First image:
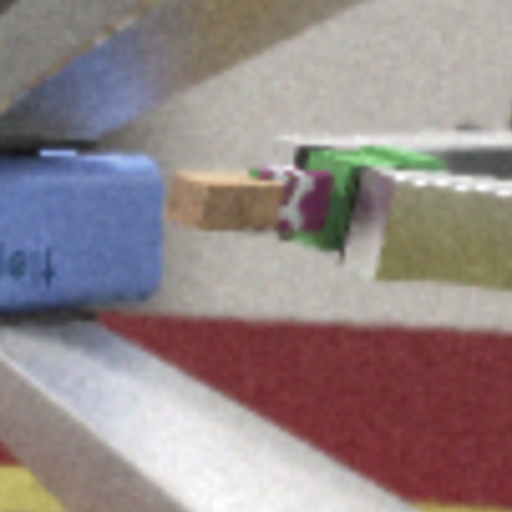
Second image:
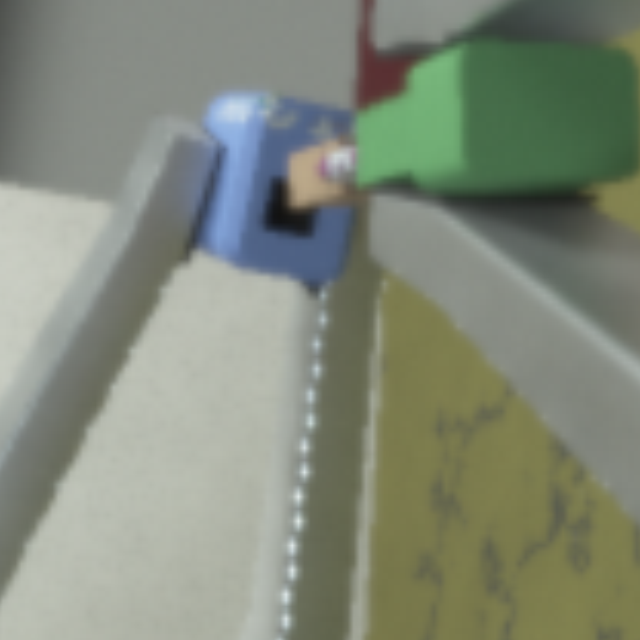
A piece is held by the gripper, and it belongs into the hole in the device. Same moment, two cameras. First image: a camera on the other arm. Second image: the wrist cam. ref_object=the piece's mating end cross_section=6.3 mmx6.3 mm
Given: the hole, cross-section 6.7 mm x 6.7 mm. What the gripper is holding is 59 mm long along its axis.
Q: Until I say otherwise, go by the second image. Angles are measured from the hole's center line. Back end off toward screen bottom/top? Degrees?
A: Toward screen top, 9.3°

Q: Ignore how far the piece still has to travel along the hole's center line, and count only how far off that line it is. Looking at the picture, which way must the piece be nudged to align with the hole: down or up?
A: Down

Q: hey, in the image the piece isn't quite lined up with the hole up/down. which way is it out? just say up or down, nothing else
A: up

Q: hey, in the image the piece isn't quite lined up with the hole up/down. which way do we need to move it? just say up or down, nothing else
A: down

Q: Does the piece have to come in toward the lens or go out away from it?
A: out
